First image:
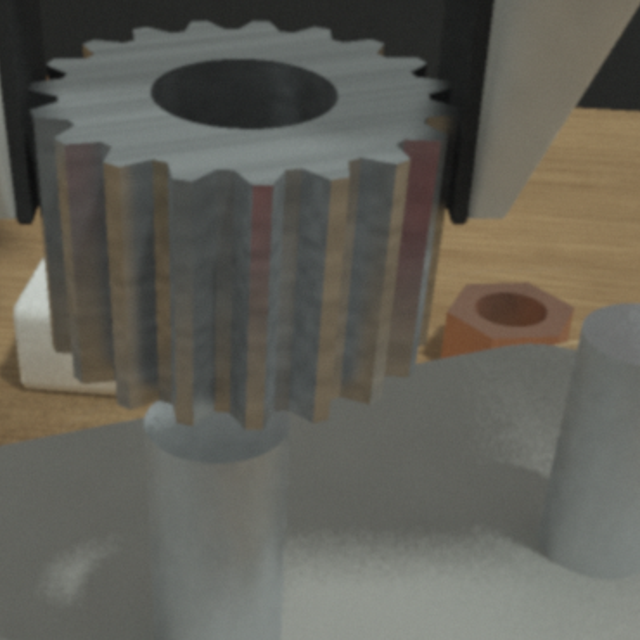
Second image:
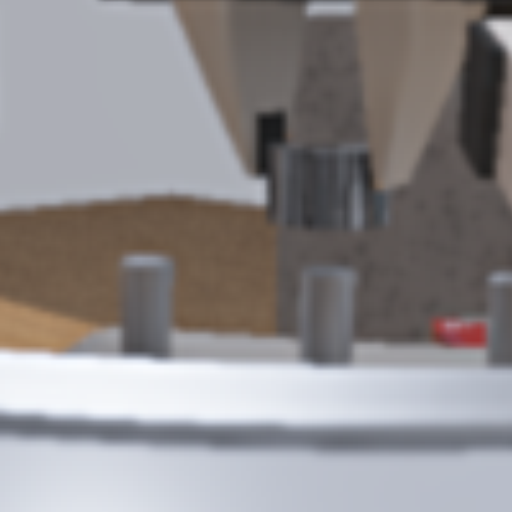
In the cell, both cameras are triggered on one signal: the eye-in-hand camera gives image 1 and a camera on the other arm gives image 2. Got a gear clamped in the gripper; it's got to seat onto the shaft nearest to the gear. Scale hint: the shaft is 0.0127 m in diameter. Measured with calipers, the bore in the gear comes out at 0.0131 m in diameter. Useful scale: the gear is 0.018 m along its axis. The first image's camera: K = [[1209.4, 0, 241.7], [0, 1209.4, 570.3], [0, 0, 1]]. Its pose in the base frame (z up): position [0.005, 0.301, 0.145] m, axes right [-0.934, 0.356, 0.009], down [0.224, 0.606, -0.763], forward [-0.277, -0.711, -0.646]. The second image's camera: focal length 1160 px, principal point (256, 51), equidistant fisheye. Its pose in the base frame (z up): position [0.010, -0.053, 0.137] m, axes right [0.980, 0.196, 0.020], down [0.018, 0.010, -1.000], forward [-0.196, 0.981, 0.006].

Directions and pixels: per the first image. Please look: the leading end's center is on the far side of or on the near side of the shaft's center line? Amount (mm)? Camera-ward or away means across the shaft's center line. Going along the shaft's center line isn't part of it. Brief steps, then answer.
The first image: leading end at (238, 320), shaft at (217, 421)
The second image: leading end at (327, 223), shaft at (328, 271)
Let g be the gap along the axis, d the offset away from the first image's camera, and s the offset to the right in the first image
s ≈ 1.8 mm
In the first image it looks 8.0 mm out along the axis: 0.84 g + 0.55 d - 0.01 s = 8.0
In the second image it looks 11.5 mm out along the axis: 0.98 g - 0.16 d + 0.08 s = 11.5
Solving: g = 11.2 mm, d = -2.5 mm
So: 2.5 mm to the near side
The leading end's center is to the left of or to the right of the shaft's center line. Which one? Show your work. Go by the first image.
Leading end at (238, 320), shaft at (217, 421)
Gap along the axis ≈ 11.1 mm
Pushed straight on, it lands at (237, 437)
Its miss has a component of 20.8 px right
Scale that way ≈ 11.6 px/mm
Offset = 20.8 / 11.6 = 1.8 mm
So: right
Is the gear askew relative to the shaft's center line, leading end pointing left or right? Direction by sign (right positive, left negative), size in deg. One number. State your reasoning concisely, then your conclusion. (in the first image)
Leading end at (238, 320)
10 mm back along its center line: (241, 201)
If it were straight, that would be at (239, 199)
The difference has a component of 1.8 px right
At about 13.5 px/mm, that's 1.8 / 13.5 = 0.1 mm
Its top leans asin(0.1 / 10) = 1° that way, so its leading end points left
So: -1
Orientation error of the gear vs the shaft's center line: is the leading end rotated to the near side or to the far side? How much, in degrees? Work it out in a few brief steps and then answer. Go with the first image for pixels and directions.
Leading end at (238, 320)
10 mm back along its center line: (241, 201)
If it were straight, that would be at (239, 199)
The difference has a component of 1.8 px to the near side
At about 5.57 px/mm, that's 1.8 / 5.57 = 0.3 mm
Its top leans asin(0.3 / 10) = 2° that way, so its leading end points to the far side
So: 2 deg to the far side
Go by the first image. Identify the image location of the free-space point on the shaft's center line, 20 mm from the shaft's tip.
(216, 200)
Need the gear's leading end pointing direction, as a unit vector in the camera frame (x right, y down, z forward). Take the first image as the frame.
[-0.02, 0.74, 0.67]
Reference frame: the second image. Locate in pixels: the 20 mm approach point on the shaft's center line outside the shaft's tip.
(330, 187)
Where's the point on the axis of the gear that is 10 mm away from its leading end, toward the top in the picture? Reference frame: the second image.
(328, 181)
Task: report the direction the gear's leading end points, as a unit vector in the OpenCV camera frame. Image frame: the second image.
[-0.02, 1.00, -0.04]
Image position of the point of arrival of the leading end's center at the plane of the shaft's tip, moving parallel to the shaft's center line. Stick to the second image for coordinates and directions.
(326, 268)
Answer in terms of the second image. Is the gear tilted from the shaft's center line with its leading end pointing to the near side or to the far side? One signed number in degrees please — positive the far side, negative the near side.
-2
